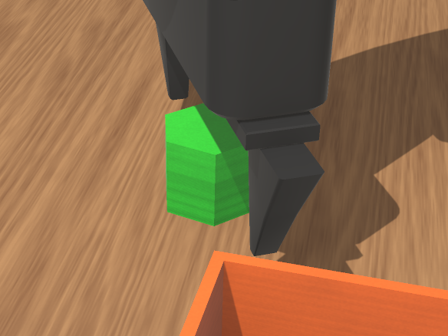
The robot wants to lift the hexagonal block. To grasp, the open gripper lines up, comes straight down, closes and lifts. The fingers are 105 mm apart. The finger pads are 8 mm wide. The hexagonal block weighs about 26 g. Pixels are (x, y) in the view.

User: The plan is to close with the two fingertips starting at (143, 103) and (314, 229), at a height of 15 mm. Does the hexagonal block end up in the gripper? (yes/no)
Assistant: yes
